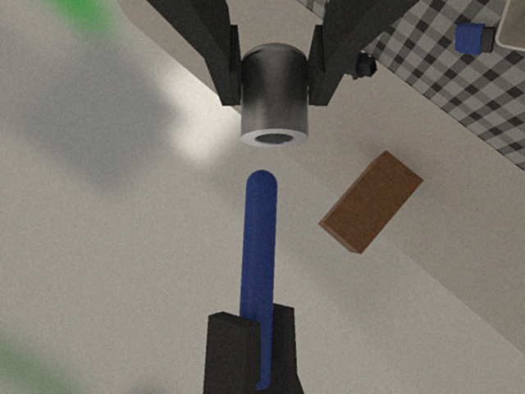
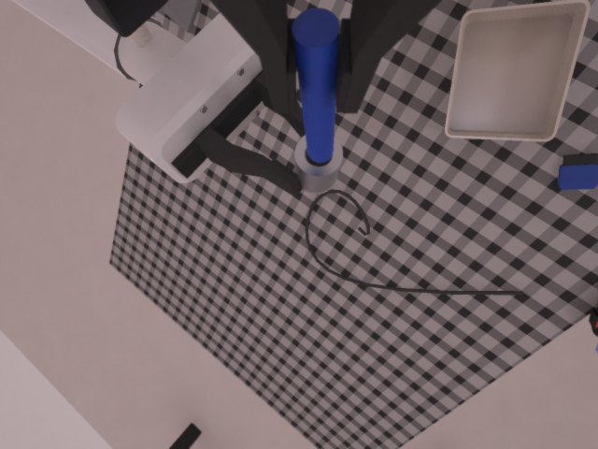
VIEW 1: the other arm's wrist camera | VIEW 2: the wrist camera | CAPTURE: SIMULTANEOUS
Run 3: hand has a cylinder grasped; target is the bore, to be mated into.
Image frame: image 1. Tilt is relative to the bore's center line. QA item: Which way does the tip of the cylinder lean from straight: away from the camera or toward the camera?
The tip leans 3.5° away from the camera.
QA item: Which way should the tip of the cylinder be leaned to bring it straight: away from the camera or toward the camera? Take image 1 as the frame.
The tip should be leaned 3.5° toward the camera.
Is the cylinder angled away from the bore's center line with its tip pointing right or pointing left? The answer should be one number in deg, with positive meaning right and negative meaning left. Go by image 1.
2.5
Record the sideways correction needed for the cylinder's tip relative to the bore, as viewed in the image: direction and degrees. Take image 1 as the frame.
Left, 2.5°
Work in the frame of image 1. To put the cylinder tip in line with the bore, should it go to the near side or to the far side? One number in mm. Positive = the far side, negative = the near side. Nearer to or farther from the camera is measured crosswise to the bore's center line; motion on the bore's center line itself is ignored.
-4.1
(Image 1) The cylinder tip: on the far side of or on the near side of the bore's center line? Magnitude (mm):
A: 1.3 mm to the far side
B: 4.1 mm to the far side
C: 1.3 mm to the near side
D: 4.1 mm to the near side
B
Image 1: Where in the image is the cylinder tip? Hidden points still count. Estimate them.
x=262, y=170
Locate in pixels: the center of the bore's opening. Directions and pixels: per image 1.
x=274, y=139
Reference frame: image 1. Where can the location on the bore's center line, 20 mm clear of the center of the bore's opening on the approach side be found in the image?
x=274, y=189
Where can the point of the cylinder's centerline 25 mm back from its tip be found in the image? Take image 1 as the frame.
x=259, y=232
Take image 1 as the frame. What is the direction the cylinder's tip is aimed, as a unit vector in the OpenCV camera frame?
[0.04, -0.99, 0.13]
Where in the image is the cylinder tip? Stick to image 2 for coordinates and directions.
x=320, y=154
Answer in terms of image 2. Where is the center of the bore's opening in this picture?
x=318, y=153
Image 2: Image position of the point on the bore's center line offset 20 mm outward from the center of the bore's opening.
x=321, y=135
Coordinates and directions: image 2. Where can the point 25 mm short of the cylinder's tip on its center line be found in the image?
x=319, y=130
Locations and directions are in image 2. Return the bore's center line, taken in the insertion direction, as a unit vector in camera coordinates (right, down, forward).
[0.01, 0.22, 0.98]
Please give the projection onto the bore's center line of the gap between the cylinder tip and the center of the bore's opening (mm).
11.7
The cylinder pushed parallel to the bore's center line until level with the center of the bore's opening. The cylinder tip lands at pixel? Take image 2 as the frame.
x=319, y=164
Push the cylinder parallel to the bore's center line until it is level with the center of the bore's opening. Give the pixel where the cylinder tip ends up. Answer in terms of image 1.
x=262, y=142
